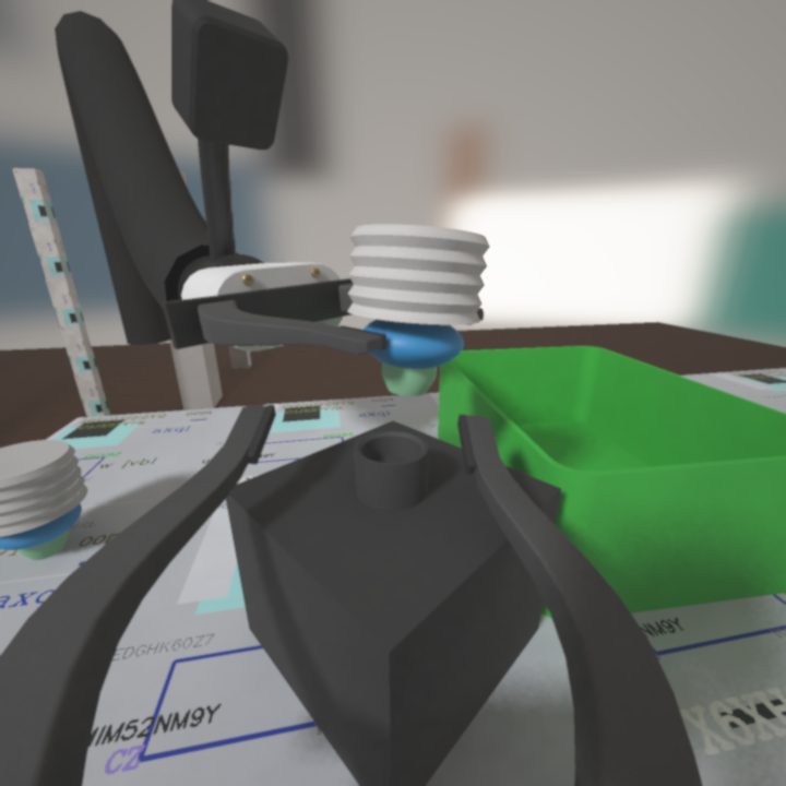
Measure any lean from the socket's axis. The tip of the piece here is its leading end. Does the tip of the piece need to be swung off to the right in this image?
Yes.
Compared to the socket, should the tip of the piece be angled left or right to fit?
Right.
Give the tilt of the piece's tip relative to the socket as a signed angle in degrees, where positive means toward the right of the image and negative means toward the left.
-4°
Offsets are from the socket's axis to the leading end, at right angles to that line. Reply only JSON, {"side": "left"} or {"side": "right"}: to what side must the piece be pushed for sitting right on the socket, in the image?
{"side": "left"}
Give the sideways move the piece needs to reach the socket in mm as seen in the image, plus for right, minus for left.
-5.1 mm
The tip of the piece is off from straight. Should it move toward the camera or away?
away
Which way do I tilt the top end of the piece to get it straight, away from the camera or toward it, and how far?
Toward the camera, 3 degrees
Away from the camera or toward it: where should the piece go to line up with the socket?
Toward it
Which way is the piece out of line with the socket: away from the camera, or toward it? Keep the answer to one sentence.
It is out of line away from the camera.
